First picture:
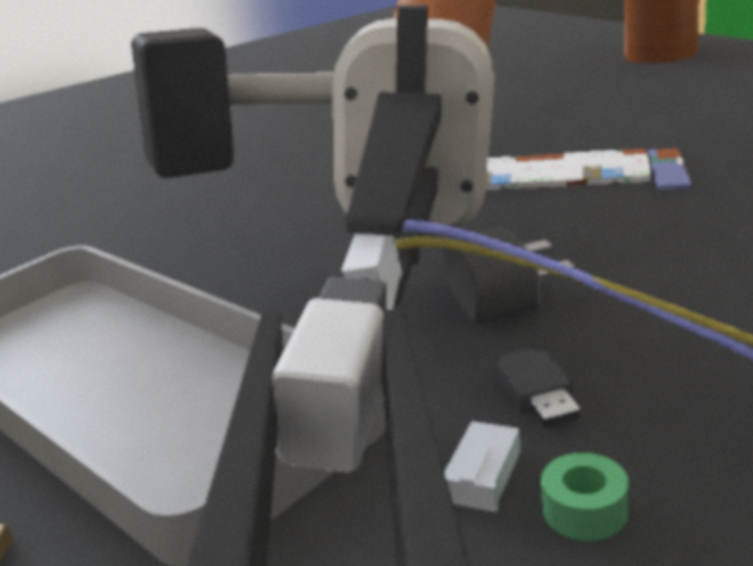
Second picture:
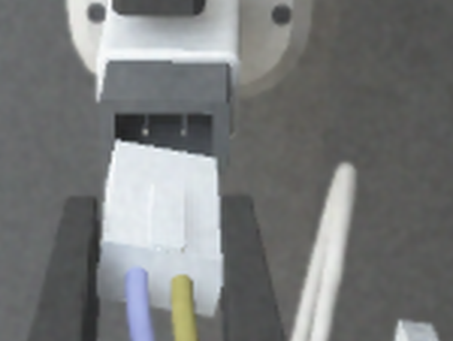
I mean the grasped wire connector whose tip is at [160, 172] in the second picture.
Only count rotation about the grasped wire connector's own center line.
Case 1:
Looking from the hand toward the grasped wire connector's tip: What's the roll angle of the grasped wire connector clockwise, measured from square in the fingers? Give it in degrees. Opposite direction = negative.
13

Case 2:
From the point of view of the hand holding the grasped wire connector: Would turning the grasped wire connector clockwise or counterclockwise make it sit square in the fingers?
Counterclockwise

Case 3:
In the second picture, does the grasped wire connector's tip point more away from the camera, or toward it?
Away

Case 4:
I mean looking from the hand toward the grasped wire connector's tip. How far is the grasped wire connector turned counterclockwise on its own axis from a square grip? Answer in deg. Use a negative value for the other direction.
-13

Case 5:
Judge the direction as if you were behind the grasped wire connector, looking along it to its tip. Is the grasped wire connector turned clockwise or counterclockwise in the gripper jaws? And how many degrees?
Clockwise, 13 degrees
